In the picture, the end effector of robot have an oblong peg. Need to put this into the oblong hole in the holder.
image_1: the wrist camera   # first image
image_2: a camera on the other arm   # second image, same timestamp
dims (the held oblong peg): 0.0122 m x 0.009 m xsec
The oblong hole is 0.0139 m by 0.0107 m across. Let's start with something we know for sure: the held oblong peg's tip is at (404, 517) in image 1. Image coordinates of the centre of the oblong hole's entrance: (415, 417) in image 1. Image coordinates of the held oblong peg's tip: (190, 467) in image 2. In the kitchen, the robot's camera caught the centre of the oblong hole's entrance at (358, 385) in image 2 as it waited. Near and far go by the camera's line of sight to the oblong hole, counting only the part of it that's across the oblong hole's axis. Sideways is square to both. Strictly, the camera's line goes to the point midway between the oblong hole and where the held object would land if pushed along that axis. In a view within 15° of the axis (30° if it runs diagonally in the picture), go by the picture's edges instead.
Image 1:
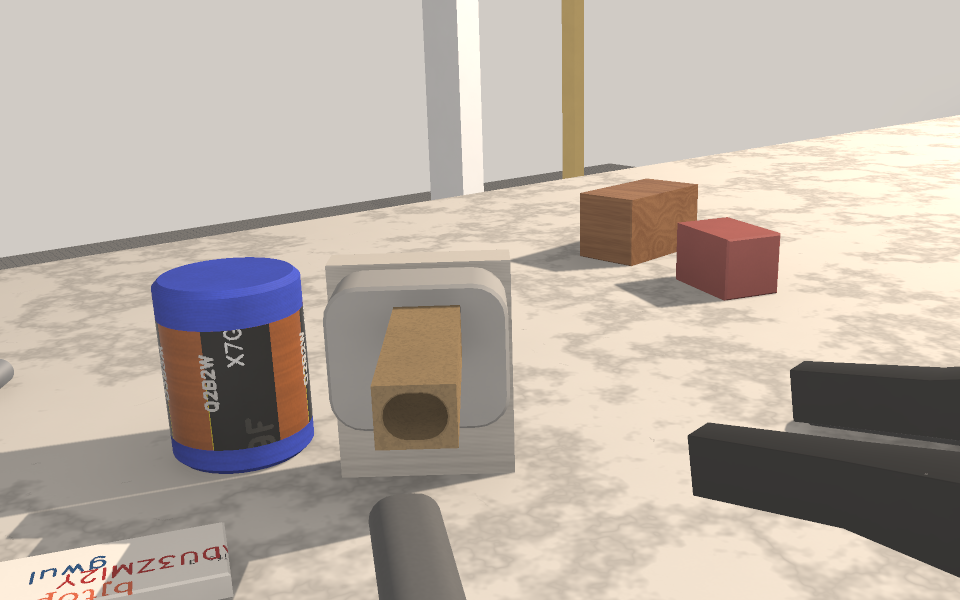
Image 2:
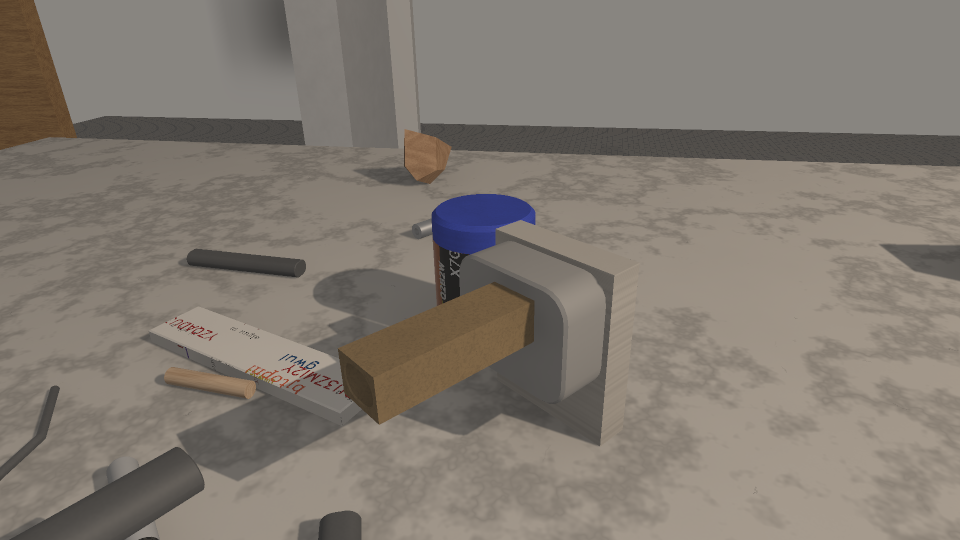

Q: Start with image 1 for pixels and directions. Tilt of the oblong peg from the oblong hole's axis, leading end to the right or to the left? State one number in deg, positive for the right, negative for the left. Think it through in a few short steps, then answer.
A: Leading end at (404, 517)
20 mm back along its center line: (418, 583)
If it were straight, that would be at (395, 586)
The difference has a component of 23.0 px to the right
At about 6.77 px/mm, that's 23.0 / 6.77 = 3.4 mm
Its tail end leans asin(3.4 / 20) = 10° that way, so its leading end points to the left
So: -10
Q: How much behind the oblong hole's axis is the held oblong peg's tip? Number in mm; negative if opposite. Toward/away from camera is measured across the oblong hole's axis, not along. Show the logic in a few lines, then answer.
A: Image 1: leading end at (404, 517), oblong hole at (415, 417)
Image 2: leading end at (190, 467), oblong hole at (358, 385)
Let g be the gap along the axis, d the offset away from image 1's camera, and s the offset to the right in image 1
s ≈ 0.8 mm
In image 1 it looks 16.7 mm out along the axis: 0.41 g + 0.91 d = 16.7
In image 2 it looks 39.2 mm out along the axis: 0.93 g + 0.27 d - 0.23 s = 39.2
Solving: g = 42.6 mm, d = -0.8 mm
So: -0.8
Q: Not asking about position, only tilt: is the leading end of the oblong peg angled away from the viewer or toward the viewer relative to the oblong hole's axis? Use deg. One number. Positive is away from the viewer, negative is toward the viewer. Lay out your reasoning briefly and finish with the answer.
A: Leading end at (404, 517)
20 mm back along its center line: (418, 583)
If it were straight, that would be at (395, 586)
The difference has a component of 5.1 px toward the viewer
At about 5.9 px/mm, that's 5.1 / 5.9 = 0.9 mm
Its tail end leans asin(0.9 / 20) = 3° that way, so its leading end points away from the viewer
So: +3
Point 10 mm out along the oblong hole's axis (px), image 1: (412, 437)
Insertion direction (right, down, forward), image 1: [0.00, -0.28, 0.96]
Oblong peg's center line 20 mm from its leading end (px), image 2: (89, 527)
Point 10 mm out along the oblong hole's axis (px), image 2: (323, 402)
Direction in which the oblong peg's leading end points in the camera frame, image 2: [0.62, -0.33, 0.71]
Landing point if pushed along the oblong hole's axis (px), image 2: (359, 386)
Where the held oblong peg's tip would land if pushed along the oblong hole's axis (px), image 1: (419, 416)
